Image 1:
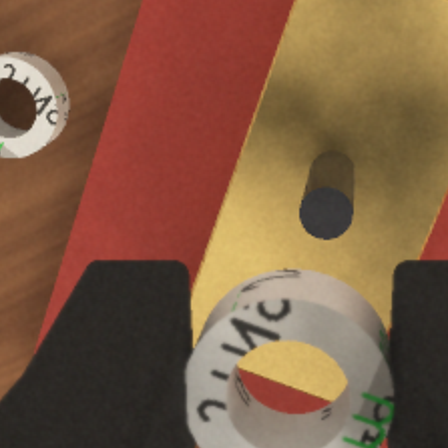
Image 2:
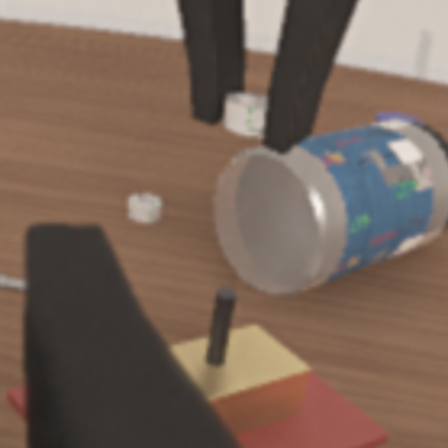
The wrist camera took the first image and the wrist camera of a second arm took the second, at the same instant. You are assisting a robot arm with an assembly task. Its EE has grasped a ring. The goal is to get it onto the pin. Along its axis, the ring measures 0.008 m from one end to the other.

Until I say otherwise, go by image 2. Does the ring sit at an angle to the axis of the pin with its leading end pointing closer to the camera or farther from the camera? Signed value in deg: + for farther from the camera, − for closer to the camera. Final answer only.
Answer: 0

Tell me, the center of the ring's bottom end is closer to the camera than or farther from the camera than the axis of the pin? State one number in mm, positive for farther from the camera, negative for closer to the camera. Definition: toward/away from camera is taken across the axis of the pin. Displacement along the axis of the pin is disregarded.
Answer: 0.5

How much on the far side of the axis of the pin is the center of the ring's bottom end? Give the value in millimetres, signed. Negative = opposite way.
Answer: 0.5
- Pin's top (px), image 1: [326, 213]
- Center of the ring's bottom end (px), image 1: [294, 361]
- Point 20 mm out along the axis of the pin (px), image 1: [319, 257]
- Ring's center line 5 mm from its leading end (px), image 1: [290, 384]
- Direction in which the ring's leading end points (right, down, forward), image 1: [0.07, -0.35, 0.93]
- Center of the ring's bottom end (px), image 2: [250, 128]
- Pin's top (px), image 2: [226, 293]
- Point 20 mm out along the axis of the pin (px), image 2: [236, 233]
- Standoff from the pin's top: 52.2 mm
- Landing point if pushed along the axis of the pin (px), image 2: [225, 292]
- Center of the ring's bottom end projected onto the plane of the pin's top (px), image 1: [321, 211]

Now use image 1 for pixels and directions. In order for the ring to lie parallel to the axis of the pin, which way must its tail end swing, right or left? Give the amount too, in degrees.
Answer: 0 degrees

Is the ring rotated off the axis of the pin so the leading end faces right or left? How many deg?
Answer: 0 degrees
